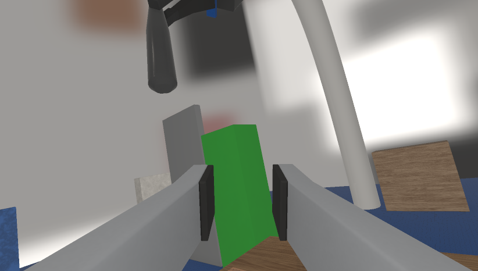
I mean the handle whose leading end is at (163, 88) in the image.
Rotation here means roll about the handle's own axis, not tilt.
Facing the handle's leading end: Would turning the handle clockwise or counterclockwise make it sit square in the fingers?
counterclockwise
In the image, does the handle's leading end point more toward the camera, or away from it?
toward
